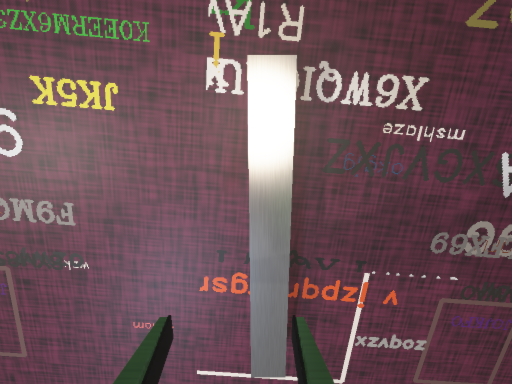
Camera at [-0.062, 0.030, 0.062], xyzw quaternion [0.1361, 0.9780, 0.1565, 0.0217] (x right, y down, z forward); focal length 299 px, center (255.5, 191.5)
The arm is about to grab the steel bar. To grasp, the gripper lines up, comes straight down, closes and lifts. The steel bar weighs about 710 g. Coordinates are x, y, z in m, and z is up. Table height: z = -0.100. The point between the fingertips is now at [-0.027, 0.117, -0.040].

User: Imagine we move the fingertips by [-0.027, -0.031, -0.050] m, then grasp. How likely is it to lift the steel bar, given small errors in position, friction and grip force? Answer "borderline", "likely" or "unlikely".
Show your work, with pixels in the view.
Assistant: Open fingertips: [222, 201] and [315, 201]
Their height above the table: 0.010 m
Way in: clear.
The fingers overlap it by 0.015 m from their tips.
Width at the pads: 0.020 m
Once gripped, the pads press on it head-on.
Weight: about 710 g
Center of mass: [268, 234], 0.019 m horizontally from the middle of where it's gripped
The pads can hold that.
Answer: likely

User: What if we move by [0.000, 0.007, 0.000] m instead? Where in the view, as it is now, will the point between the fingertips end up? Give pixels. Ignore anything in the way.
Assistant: [236, 338]

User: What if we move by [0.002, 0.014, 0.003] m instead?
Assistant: [237, 357]

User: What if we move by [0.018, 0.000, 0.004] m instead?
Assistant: [188, 342]

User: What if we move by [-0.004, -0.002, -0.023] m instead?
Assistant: [242, 287]

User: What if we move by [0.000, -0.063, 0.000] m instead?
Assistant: [179, 187]

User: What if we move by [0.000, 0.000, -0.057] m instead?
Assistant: [239, 256]

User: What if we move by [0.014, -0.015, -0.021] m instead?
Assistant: [197, 274]
